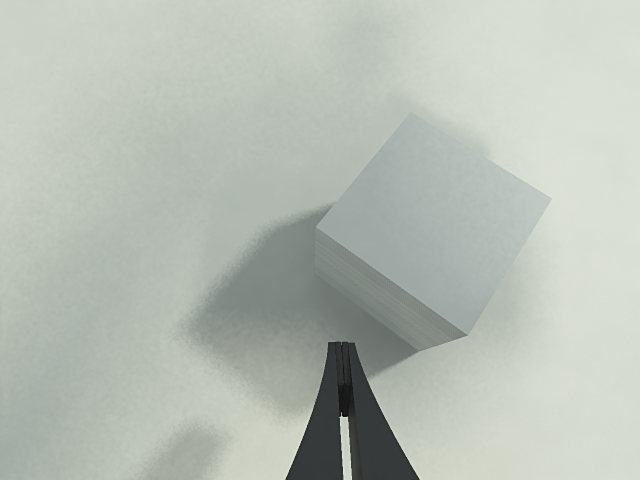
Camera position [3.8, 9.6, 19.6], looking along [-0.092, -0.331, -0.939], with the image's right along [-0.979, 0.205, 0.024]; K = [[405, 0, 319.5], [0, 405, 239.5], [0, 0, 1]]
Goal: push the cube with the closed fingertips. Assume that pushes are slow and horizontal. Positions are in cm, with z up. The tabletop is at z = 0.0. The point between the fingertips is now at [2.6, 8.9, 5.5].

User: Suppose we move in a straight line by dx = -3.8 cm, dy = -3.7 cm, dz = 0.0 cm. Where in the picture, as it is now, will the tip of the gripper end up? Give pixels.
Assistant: [417, 237]

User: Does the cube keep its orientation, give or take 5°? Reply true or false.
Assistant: true
